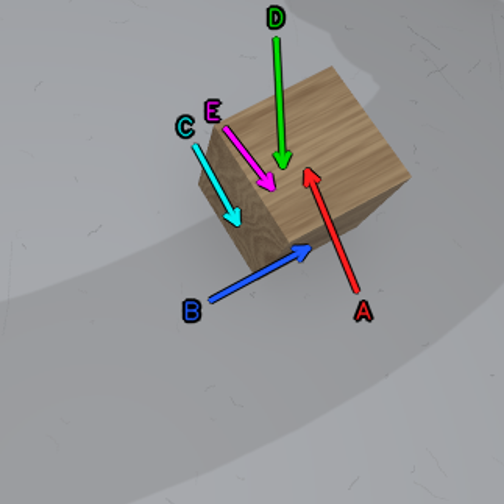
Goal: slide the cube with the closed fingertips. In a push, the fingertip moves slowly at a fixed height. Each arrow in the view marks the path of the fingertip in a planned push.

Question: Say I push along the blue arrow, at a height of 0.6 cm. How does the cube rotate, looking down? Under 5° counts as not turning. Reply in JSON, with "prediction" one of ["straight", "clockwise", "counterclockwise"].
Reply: {"prediction": "counterclockwise"}
